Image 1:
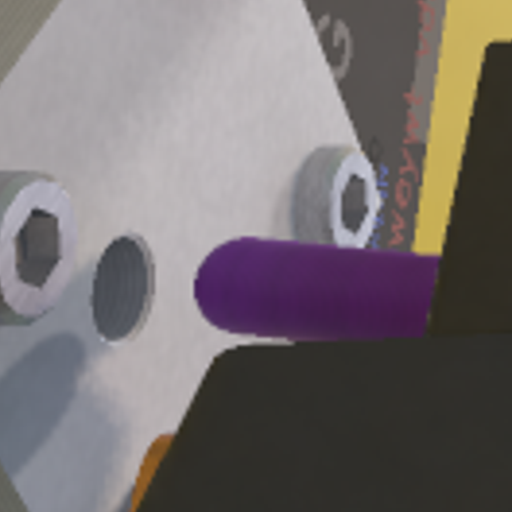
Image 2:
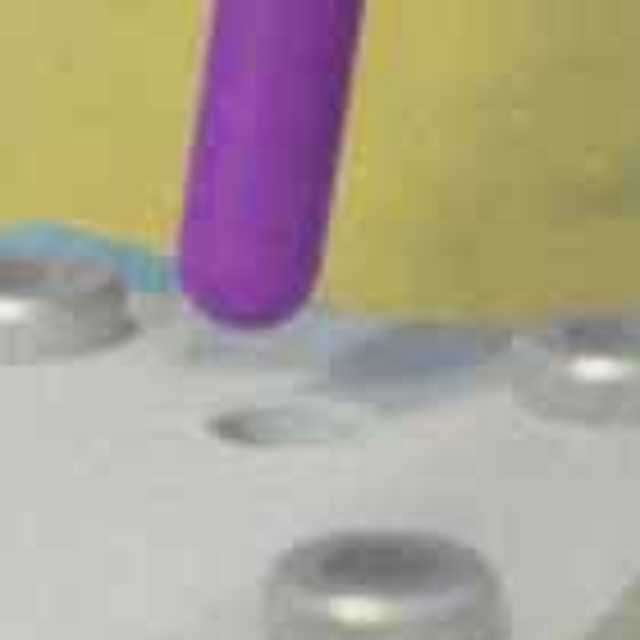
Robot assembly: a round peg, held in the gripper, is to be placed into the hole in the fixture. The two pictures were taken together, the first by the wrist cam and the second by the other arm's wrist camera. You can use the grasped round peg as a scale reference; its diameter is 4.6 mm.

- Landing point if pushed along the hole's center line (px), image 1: (146, 280)
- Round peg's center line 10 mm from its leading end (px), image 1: (371, 299)
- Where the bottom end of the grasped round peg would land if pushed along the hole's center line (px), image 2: (239, 432)
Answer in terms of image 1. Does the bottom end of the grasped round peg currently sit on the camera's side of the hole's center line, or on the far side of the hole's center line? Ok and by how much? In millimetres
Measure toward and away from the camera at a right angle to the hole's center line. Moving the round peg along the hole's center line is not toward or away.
Far side, 1.9 mm
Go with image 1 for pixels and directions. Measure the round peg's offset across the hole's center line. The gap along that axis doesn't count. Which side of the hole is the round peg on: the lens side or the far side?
the far side
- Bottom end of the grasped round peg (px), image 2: (237, 329)
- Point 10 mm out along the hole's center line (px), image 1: (314, 291)
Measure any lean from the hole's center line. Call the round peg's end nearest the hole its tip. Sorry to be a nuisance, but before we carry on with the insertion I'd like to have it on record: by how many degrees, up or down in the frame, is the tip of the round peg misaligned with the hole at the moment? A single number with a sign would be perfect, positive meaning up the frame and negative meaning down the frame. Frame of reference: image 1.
+4°
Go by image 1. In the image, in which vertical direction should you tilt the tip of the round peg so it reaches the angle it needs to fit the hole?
Down
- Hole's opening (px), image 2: (290, 420)
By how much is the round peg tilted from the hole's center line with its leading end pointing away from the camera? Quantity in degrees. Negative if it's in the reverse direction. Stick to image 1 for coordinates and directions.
12
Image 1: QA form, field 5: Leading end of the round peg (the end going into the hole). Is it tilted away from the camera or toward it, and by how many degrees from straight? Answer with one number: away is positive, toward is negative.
12°
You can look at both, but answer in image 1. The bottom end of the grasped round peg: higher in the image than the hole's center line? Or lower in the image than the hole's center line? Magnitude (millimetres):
Higher, 0.4 mm
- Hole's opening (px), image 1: (124, 288)
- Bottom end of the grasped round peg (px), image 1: (207, 281)
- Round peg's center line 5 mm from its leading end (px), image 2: (263, 167)
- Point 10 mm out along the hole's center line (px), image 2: (286, 106)
